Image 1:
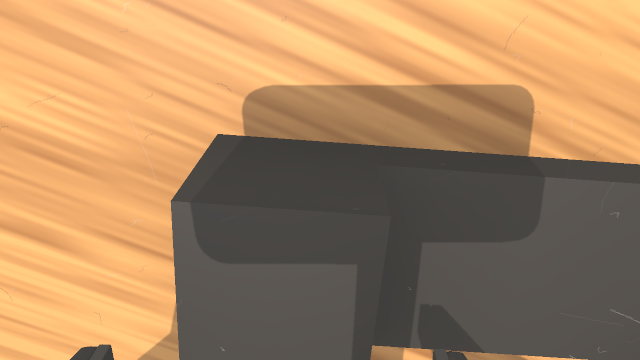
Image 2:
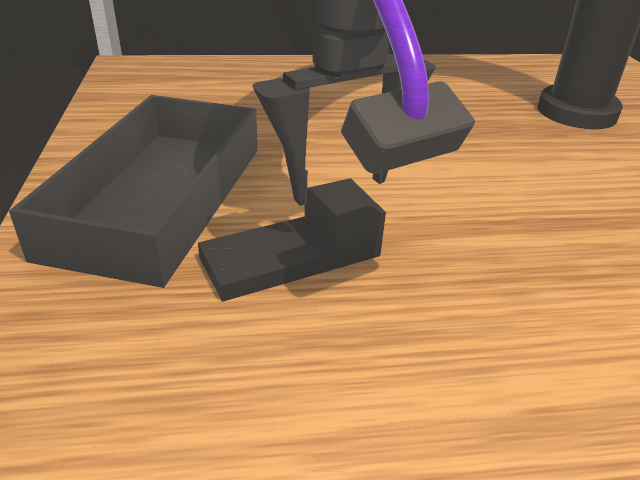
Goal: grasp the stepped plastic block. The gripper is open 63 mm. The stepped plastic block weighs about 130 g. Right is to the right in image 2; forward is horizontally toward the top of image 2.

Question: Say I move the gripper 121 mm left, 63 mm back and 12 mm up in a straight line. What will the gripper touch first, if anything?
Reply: Nothing
